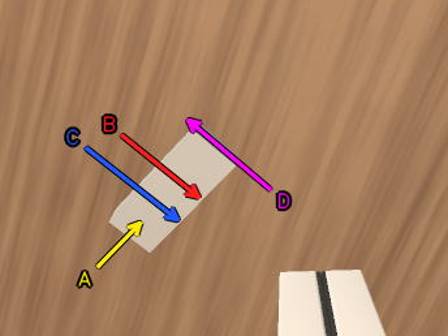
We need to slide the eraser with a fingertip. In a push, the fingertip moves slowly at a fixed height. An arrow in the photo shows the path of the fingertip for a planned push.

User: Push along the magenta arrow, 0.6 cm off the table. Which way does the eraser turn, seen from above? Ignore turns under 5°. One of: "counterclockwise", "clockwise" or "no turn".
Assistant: counterclockwise
